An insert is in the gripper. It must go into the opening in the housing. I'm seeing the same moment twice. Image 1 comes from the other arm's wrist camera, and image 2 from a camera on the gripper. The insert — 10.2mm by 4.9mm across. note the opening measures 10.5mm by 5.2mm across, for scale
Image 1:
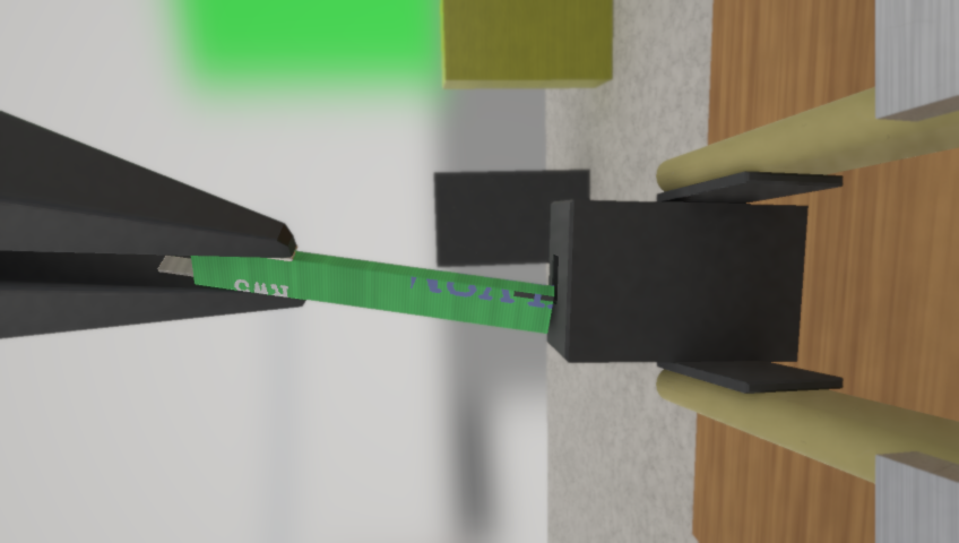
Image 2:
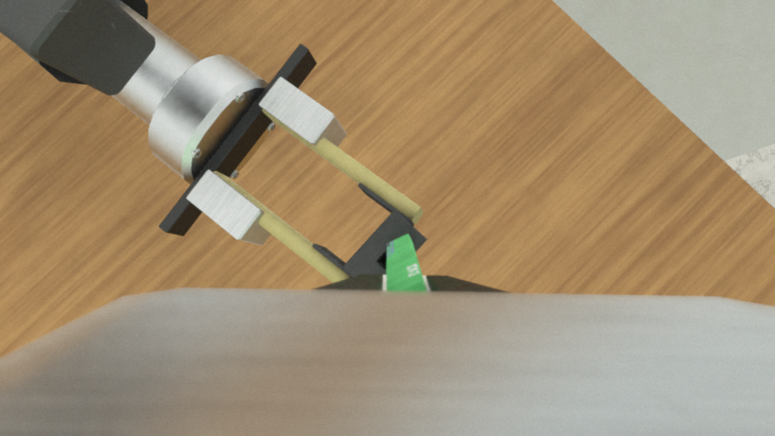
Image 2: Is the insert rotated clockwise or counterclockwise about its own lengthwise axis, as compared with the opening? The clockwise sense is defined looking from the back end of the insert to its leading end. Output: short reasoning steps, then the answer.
Across its leading end, its midline runs from (388, 249) to (410, 238)
Matched to the opening, that would run from (391, 252) to (407, 234)
So it's rolled about 22° clockwise
So: clockwise
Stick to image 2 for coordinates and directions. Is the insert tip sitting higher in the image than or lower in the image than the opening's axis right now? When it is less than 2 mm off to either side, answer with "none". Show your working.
Leading end at (399, 243), opening at (389, 256)
Gap along the axis ≈ 0.8 mm
Pushed straight in, it lands at (399, 243)
Its miss has a component of 12.6 px up in the image
Scale that way ≈ 2.4 px/mm
Offset = 12.6 / 2.4 = 5.2 mm
So: higher
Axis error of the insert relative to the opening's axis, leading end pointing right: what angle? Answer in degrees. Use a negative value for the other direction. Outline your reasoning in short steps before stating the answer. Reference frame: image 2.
Leading end at (399, 243)
50 mm back along its center line: (403, 270)
If it were straight, that would be at (395, 240)
The difference has a component of 7.8 px right
At about 3.18 px/mm, that's 7.8 / 3.18 = 2.5 mm
Its back end leans asin(2.5 / 50) = 3° that way, so its leading end points left
So: -3
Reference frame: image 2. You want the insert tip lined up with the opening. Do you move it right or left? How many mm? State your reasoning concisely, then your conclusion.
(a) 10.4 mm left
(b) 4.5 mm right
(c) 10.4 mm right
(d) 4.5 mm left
Leading end at (399, 243), opening at (389, 256)
Gap along the axis ≈ 0.8 mm
Pushed straight in, it lands at (399, 243)
Its miss has a component of 10.8 px right
Scale that way ≈ 2.4 px/mm
Offset = 10.8 / 2.4 = 4.5 mm
So: d
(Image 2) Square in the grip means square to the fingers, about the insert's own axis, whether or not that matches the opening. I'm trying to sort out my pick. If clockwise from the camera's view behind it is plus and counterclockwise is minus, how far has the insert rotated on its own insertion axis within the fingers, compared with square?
-27°
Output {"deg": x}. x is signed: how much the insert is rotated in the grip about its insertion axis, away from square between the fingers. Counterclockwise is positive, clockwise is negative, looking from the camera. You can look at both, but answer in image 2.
{"deg": 27}
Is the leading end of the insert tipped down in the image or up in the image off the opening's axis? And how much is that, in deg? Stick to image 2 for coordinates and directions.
up, 11°
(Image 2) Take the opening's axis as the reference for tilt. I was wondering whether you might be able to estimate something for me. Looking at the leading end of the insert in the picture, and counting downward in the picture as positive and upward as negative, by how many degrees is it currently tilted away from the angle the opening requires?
-11°
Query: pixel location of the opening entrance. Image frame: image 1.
(554, 278)
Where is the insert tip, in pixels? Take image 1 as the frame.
(550, 309)
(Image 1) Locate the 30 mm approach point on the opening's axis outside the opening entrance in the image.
(418, 277)
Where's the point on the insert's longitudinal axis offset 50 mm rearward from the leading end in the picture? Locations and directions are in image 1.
(329, 279)
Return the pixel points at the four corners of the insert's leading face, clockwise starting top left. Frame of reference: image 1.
(554, 284), (554, 295), (547, 335), (547, 323)
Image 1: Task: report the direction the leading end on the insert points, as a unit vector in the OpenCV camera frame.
[0.99, 0.14, -0.05]
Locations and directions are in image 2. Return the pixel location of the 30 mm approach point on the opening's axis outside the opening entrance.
(385, 256)
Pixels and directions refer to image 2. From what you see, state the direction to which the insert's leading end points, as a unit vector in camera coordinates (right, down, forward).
[0.00, -0.12, 0.99]
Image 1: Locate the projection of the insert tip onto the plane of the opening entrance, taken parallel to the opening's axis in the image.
(554, 310)
